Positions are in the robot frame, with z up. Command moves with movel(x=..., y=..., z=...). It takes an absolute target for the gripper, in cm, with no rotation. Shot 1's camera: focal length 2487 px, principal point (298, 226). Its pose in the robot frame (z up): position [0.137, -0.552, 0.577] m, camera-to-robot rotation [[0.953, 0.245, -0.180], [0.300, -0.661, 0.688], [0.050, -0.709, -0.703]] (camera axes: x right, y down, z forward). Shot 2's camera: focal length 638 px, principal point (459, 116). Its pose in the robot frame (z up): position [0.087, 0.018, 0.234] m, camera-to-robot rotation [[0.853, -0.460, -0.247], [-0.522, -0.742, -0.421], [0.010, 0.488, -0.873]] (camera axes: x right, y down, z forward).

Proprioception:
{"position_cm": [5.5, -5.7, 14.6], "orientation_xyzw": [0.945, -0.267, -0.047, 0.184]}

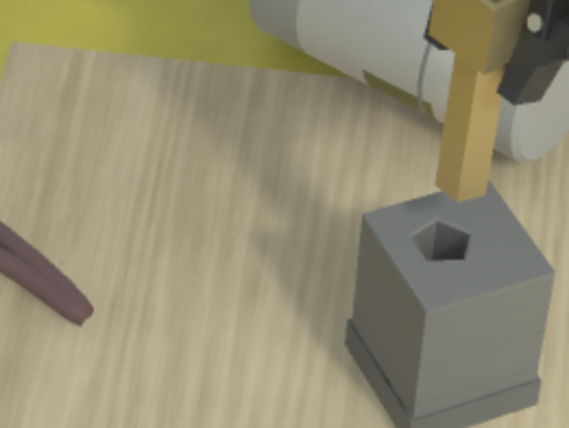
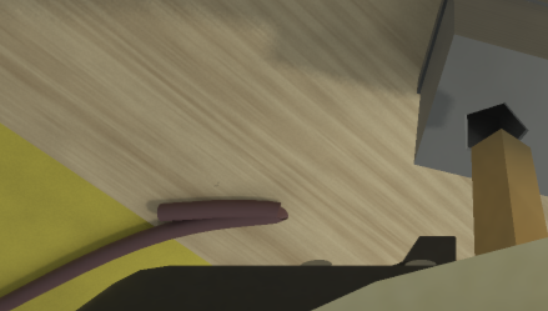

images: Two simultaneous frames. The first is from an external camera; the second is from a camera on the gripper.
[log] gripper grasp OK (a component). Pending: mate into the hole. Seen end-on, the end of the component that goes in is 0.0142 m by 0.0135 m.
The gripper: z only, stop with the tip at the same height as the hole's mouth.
movel(x=5.5, y=-5.7, z=12.8)
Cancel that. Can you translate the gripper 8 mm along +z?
movel(x=5.5, y=-5.7, z=15.4)
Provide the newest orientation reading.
[0.945, -0.267, -0.047, 0.184]
